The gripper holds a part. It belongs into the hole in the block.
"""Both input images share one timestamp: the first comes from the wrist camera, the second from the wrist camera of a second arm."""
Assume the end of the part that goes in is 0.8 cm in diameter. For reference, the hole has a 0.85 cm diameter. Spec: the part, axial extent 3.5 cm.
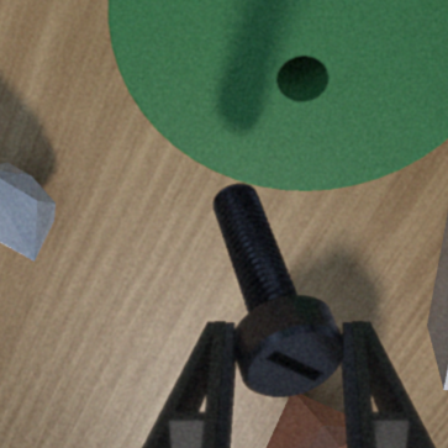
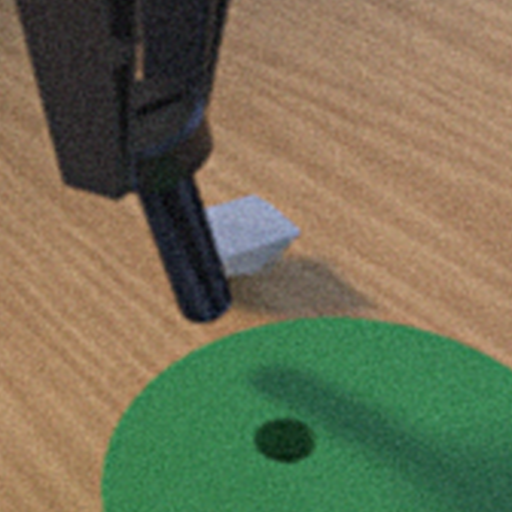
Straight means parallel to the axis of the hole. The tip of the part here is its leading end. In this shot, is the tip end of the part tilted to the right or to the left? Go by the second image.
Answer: It's tilted to the right.
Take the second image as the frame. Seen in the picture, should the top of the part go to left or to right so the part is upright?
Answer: right
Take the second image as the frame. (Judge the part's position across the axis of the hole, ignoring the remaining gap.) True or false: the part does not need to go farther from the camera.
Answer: True
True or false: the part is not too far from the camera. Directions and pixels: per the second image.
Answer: False
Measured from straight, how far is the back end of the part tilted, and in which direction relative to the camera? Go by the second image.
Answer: 8.7°, toward the camera
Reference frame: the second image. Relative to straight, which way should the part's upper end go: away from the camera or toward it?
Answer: Its upper end should go away from the camera.
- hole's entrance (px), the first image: (302, 79)
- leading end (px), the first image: (235, 200)
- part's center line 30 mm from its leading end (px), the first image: (285, 338)
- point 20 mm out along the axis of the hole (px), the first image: (312, 144)
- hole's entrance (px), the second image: (285, 440)
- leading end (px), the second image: (206, 304)
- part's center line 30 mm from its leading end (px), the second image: (151, 144)
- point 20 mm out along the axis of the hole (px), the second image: (290, 326)
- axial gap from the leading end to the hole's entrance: 9.0 mm
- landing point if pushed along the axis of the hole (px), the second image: (207, 352)
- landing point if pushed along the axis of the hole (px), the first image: (234, 170)
